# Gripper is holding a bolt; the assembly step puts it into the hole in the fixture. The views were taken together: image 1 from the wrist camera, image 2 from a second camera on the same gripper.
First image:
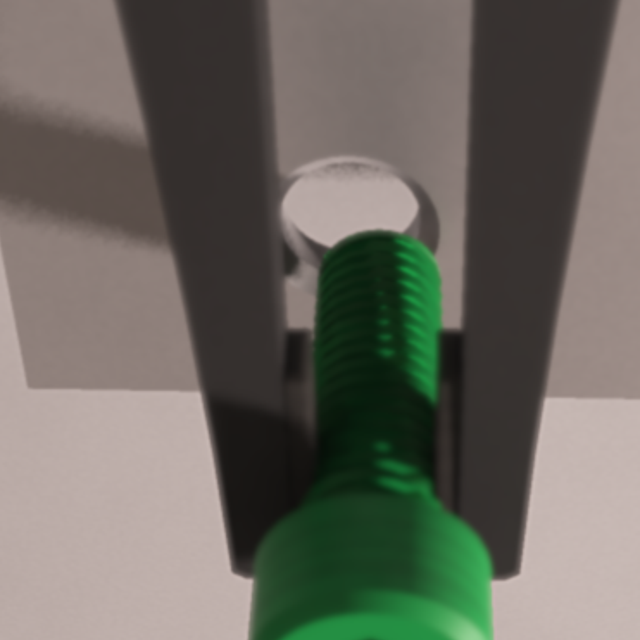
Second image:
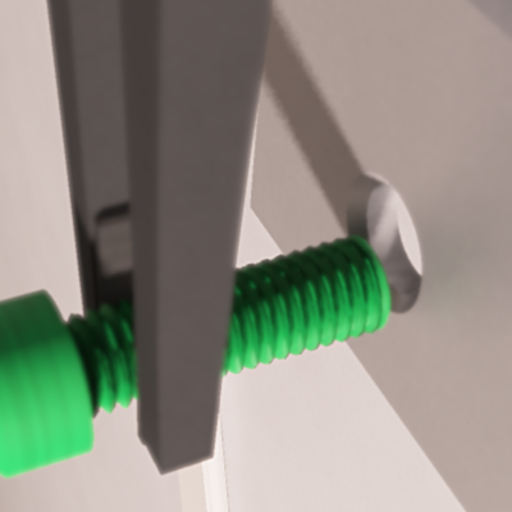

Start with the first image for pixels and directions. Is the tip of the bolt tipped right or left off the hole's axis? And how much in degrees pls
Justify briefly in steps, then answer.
Tip at [379, 276]
30 mm back along its center line: [372, 561]
If it were straight, that would be at [372, 561]
The difference has a component of 0.0 px right
At about 15.13 px/mm, that's 0.0 / 15.13 = 0.0 mm
Its tail end leans asin(0.0 / 30) = 0° that way
Final answer: 0°
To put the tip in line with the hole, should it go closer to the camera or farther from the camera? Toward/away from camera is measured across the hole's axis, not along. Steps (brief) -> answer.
The first image: tip at [379, 276], hole at [349, 232]
The second image: tip at [366, 282], hole at [382, 243]
Let g be the gap along the axis, d the offset away from the first image's camera, and s the offset to the right in the first image
s ≈ 2.4 mm
In the first image it looks 3.3 mm out along the axis: 0.6 g + 0.8 d - 0.01 s = 3.3
In the second image it looks 2.5 mm out along the axis: 0.89 g + 0.34 d - 0.3 s = 2.5
Solving: g = 2.8 mm, d = 2.0 mm
Final answer: closer
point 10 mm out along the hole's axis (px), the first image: [346, 313]
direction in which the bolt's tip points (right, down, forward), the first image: [0.02, -0.71, 0.70]
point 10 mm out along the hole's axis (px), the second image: [291, 269]
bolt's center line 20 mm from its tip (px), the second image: [177, 337]
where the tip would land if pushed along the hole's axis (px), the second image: [391, 274]
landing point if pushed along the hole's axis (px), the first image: [379, 254]
